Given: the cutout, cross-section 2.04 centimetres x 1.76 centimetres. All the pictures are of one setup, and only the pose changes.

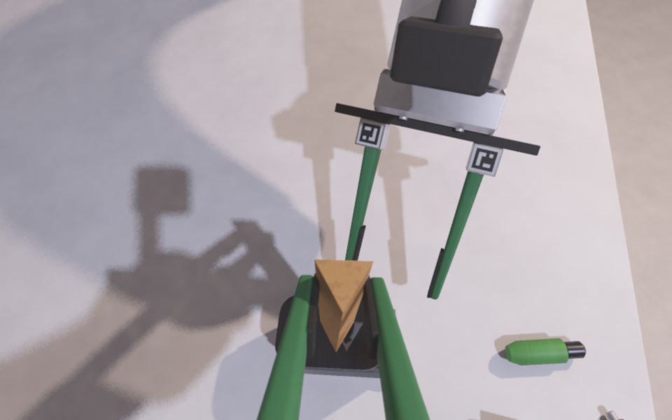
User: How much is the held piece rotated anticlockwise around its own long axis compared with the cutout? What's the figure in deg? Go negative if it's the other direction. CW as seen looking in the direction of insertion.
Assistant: 2
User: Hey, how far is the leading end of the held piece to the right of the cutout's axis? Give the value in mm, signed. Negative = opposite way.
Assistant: -1.0
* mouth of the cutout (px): [347, 330]
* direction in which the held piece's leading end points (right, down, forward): [-0.02, 0.46, 0.89]

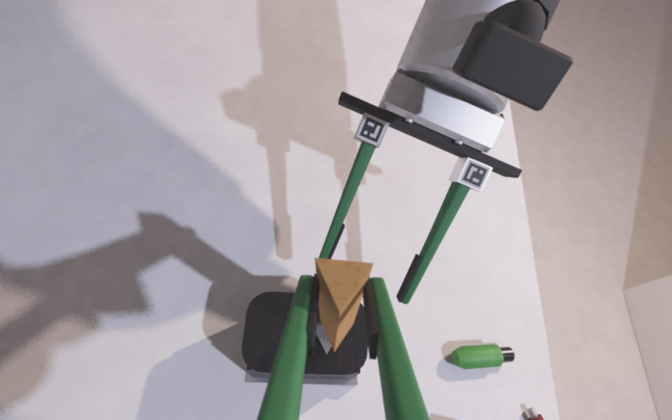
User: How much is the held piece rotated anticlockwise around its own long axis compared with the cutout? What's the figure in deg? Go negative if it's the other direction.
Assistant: -4
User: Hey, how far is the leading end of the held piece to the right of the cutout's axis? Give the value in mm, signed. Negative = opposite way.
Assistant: 4.2
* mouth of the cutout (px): [327, 333]
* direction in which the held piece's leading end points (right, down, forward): [-0.02, 0.46, 0.89]

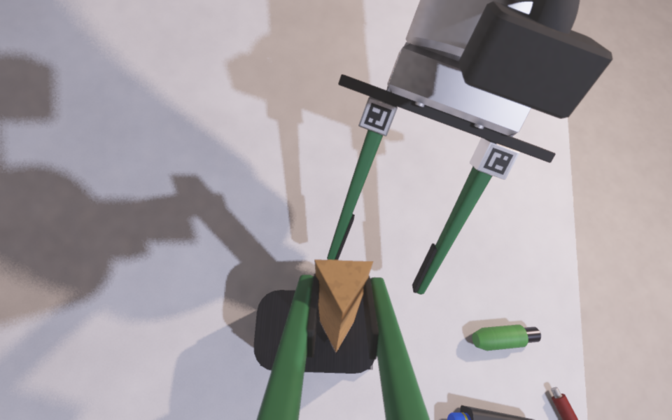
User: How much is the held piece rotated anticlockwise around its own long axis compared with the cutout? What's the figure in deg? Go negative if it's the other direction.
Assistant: 0
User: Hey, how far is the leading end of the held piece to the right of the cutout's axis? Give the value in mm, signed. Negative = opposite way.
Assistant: 0.0
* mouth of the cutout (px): [336, 331]
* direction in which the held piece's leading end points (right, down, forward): [-0.02, 0.46, 0.89]

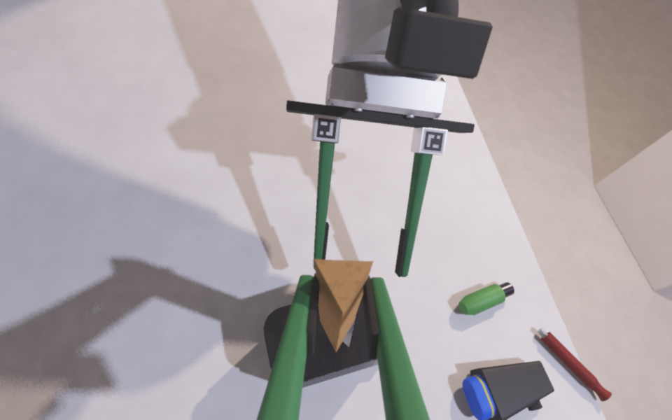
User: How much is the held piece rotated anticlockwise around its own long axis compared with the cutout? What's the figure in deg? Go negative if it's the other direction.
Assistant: -18
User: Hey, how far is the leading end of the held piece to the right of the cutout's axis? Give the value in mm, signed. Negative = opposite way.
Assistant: -4.9
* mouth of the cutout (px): [343, 328]
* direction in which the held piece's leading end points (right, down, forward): [-0.02, 0.46, 0.89]

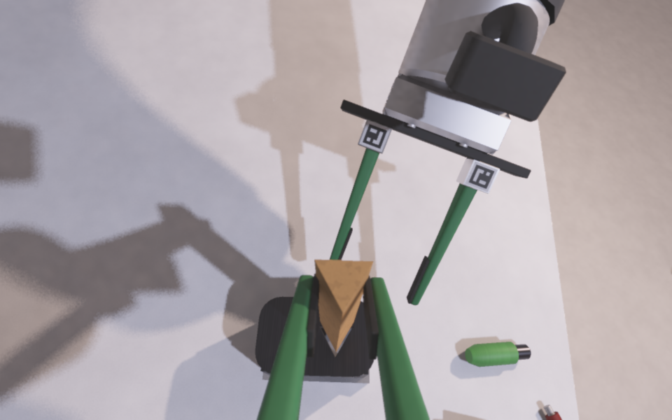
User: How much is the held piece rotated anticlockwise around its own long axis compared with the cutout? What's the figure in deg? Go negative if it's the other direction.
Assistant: 0
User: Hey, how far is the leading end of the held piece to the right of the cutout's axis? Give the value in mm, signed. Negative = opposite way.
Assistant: 0.0
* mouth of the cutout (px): [335, 336]
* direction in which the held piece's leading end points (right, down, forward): [-0.02, 0.46, 0.89]

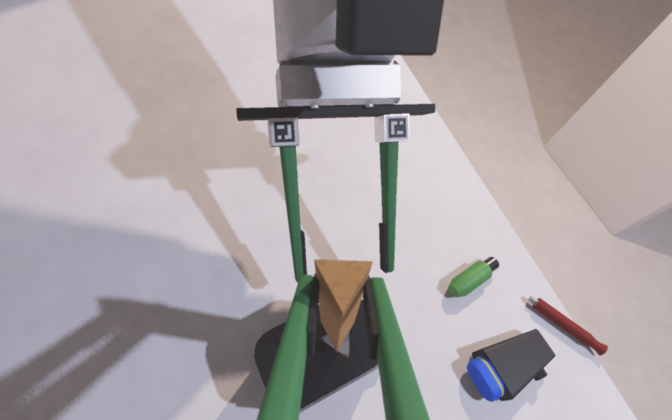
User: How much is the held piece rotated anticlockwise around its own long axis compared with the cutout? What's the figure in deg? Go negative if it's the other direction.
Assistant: -29
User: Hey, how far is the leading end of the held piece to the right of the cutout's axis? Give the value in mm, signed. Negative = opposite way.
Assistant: -1.5
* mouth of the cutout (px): [339, 339]
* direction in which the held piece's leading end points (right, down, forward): [-0.01, 0.46, 0.89]

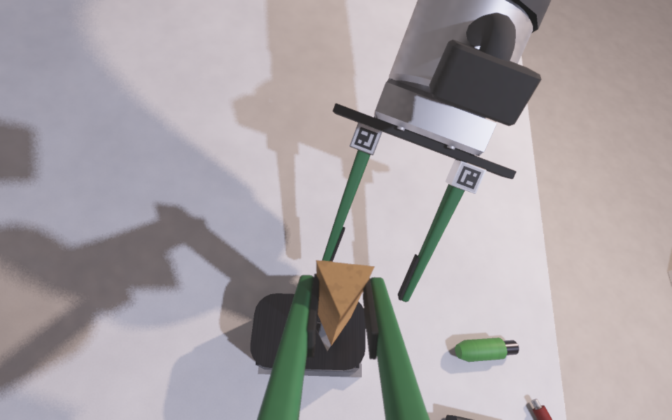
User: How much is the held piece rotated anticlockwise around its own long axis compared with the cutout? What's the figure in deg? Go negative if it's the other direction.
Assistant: -4
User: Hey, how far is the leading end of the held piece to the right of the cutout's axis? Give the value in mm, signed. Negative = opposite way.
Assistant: 2.8
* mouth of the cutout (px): [328, 331]
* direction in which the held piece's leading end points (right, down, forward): [-0.04, 0.42, 0.91]

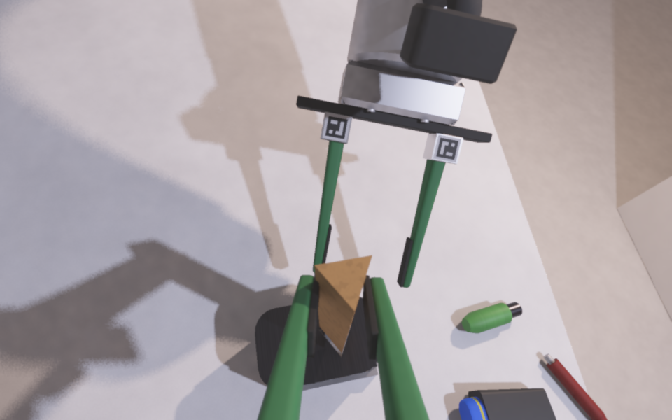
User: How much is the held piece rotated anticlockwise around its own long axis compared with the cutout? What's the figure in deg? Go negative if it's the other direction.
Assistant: 0
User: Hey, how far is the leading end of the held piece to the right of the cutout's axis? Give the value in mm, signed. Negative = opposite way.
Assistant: -0.1
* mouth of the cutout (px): [337, 336]
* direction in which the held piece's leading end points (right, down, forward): [-0.02, 0.46, 0.89]
